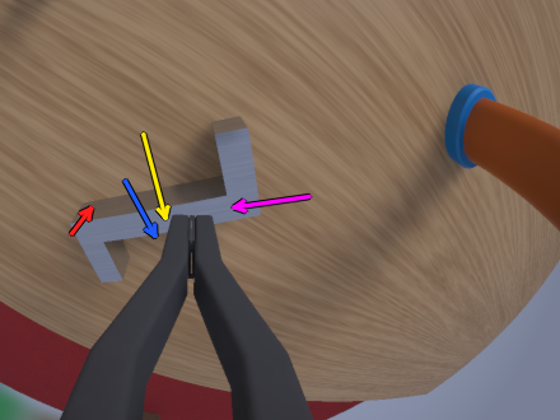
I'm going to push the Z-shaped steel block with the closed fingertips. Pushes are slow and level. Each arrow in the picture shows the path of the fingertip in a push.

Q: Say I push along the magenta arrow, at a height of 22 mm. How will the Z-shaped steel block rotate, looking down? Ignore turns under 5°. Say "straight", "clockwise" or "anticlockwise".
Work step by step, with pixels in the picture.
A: The push goes from [309, 196] to [234, 207].
In the picture, it goes mostly left.
The center of mass is at [162, 209]. Projected to the push's height, it's at [161, 213].
The push's line passes through the center of mass.
Pushing left, through the center of mass, slides it with almost no turn.
Answer: straight
